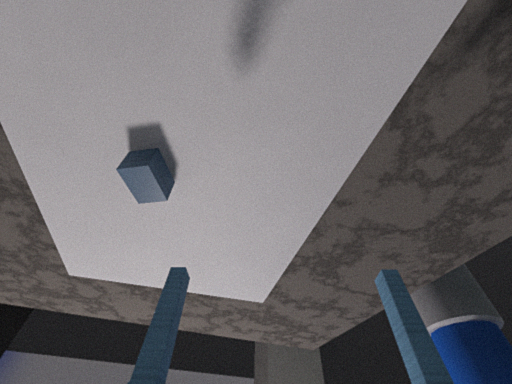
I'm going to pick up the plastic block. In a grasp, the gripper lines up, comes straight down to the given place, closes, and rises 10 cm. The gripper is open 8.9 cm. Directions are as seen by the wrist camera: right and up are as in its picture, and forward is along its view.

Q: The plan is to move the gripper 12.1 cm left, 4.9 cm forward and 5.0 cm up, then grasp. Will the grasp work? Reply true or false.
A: false

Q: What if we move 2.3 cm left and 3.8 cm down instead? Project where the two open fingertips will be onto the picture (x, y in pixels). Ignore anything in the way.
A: [140, 352] and [328, 356]

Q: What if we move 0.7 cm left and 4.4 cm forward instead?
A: [195, 250] and [332, 252]
